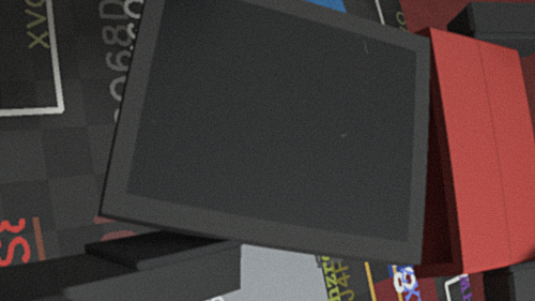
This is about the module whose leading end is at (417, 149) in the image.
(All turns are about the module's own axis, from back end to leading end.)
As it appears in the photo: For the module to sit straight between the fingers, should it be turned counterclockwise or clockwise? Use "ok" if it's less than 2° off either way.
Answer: Clockwise
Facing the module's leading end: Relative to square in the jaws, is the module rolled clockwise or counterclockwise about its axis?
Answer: Clockwise
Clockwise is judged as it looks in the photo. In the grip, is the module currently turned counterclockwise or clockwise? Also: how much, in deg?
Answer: 16.9° counterclockwise
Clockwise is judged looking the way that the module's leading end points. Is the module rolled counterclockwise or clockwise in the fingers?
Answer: Counterclockwise
